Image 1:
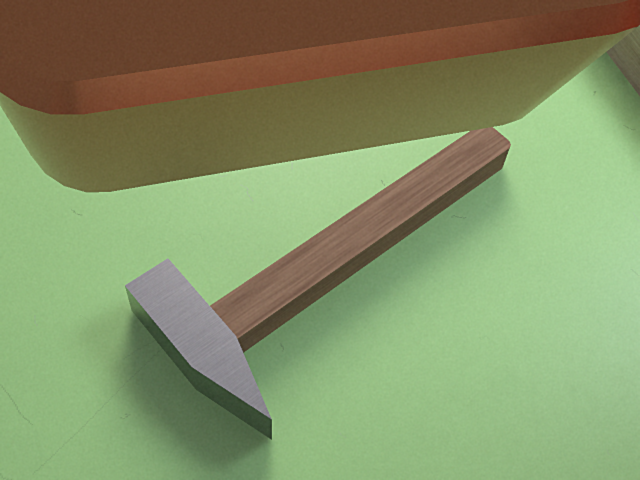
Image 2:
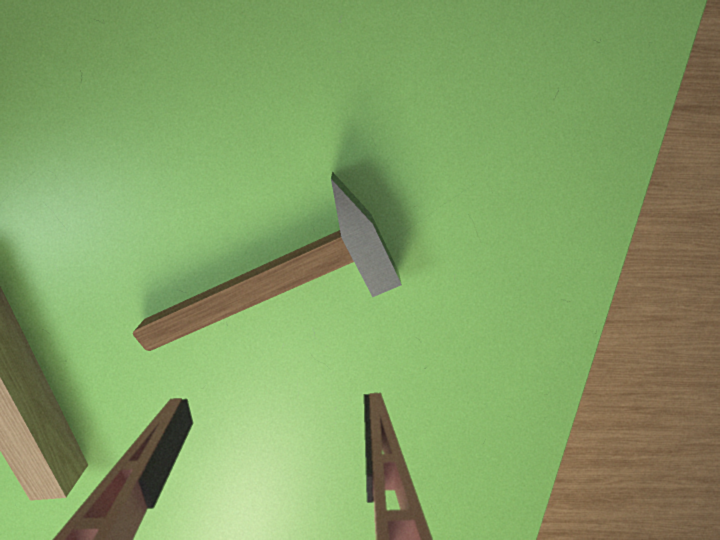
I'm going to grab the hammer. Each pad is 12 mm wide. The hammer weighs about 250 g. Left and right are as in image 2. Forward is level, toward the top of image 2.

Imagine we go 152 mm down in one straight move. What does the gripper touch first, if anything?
The hammer
